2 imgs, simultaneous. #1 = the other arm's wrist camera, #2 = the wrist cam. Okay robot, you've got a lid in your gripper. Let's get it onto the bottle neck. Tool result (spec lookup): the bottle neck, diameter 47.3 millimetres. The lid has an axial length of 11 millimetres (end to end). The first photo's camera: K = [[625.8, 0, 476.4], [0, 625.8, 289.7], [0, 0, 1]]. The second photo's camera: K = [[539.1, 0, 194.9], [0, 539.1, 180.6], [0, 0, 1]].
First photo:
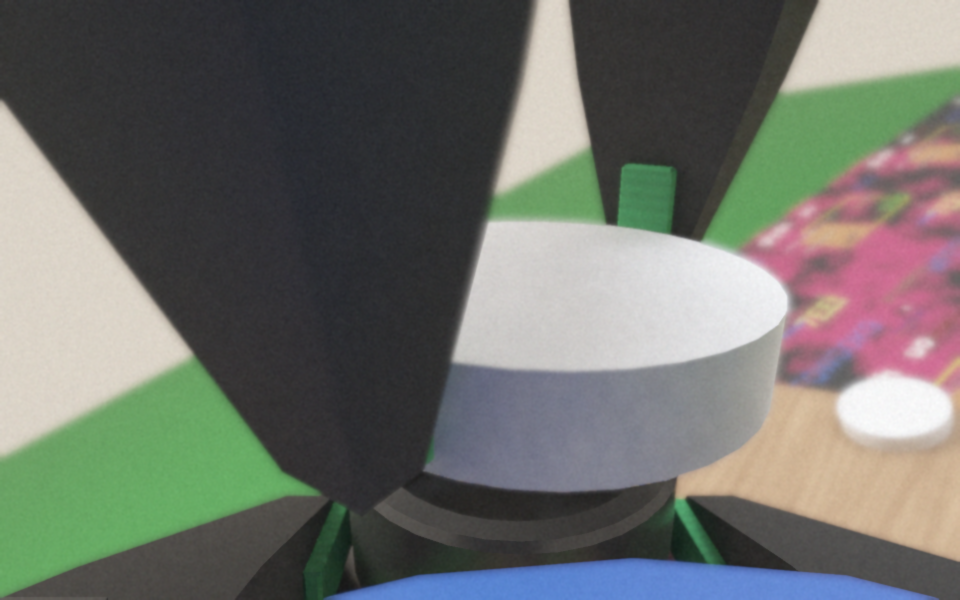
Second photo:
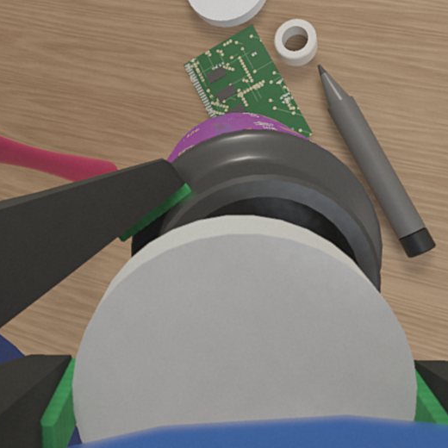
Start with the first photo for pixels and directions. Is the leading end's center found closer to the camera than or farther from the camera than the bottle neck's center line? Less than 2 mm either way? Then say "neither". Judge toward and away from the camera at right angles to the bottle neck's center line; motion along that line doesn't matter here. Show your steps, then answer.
The first photo: leading end at [535, 358], bottle neck at [510, 431]
The second photo: leading end at [239, 362], bottle neck at [264, 290]
Let g be the gap along the axis, d the offset away from the first photo's camera, and s the offset to the right in the first photo
s ≈ 3.2 mm
In the first photo it looks 8.9 mm out along the axis: 0.85 g + 0.52 d - 0.01 s = 8.9
In the second photo it looks -7.3 mm across the axis (right is positive): 0.96 d + 0.28 s = -7.3
Solving: g = 15.7 mm, d = -8.5 mm
Answer: Closer

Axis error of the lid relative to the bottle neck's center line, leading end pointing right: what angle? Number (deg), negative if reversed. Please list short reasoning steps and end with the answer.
Leading end at [535, 358]
10 mm back along its center line: [538, 281]
If it were straight, that would be at [538, 281]
The difference has a component of 0.1 px left
At about 8.47 px/mm, that's 0.1 / 8.47 = 0.0 mm
Its back end leans asin(0.0 / 10) = 0° that way
Answer: 0
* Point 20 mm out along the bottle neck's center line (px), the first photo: [512, 302]
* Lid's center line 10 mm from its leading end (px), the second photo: [242, 394]
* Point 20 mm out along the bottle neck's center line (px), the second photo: [275, 335]
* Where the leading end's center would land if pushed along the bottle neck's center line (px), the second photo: [235, 323]
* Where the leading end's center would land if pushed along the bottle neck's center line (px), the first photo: [532, 467]

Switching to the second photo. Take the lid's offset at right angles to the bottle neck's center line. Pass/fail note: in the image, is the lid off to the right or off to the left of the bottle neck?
Off to the left

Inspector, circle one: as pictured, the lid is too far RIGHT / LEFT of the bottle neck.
Left
